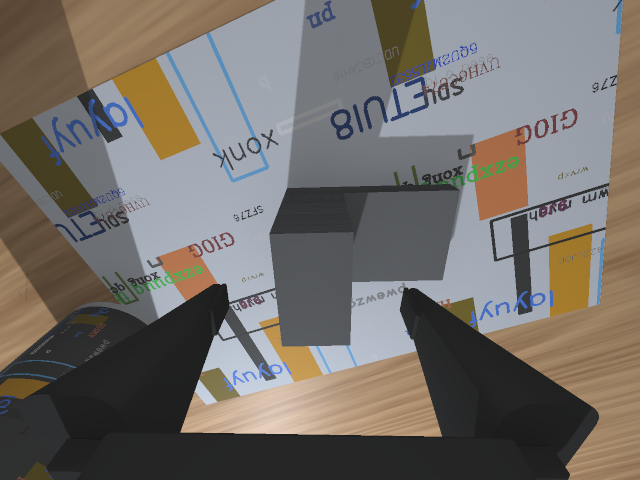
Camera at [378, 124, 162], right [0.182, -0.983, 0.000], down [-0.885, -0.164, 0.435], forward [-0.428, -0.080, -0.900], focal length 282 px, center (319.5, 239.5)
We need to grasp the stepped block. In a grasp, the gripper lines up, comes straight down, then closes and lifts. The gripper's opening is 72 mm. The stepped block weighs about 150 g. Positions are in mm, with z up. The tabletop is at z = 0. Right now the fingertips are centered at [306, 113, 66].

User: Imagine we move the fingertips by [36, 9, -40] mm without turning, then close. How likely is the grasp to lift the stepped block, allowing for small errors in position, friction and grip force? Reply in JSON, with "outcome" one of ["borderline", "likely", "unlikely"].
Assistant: {"outcome": "likely"}
